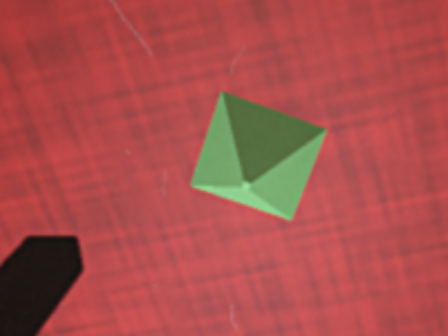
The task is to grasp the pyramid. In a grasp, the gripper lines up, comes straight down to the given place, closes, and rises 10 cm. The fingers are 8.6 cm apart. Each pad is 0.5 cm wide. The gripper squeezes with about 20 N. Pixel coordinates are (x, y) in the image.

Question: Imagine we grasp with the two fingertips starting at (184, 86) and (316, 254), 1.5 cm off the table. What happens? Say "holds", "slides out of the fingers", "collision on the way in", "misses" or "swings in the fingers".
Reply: slides out of the fingers
